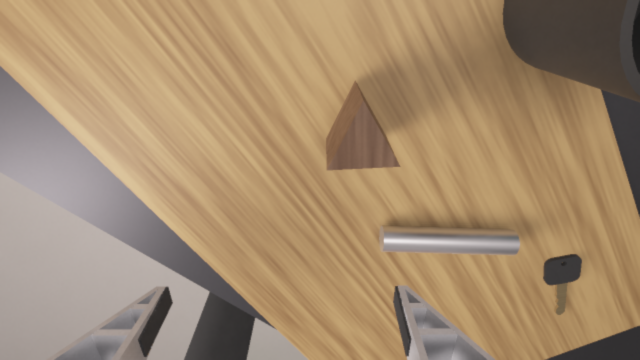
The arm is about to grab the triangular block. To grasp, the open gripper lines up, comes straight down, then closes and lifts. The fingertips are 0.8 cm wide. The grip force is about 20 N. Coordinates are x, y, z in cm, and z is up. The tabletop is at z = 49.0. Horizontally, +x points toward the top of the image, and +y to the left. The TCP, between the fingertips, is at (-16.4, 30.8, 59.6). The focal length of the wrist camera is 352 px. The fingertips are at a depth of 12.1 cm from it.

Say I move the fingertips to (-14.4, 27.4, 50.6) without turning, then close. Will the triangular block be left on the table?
No.
